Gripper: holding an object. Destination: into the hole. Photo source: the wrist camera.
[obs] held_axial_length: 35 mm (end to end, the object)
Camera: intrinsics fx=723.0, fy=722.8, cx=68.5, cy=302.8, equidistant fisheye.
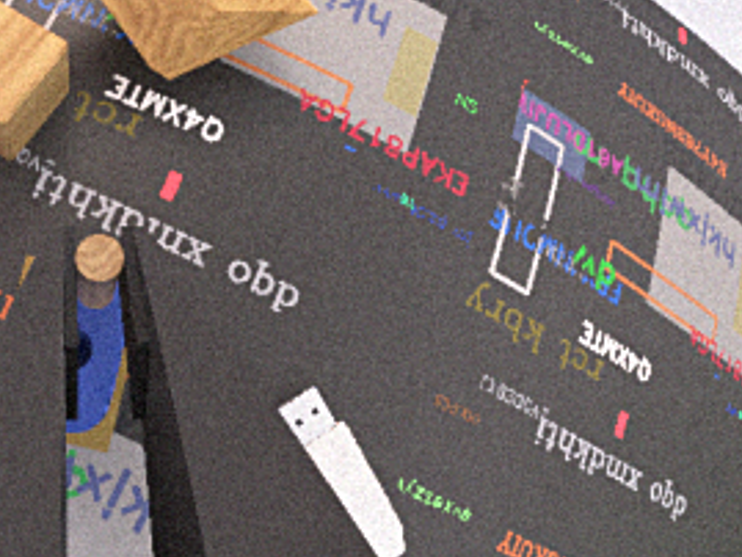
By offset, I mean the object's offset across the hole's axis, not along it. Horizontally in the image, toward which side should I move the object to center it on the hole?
The left.
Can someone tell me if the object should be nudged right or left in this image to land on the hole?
It should be nudged left.
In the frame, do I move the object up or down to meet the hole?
down
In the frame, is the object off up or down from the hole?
up
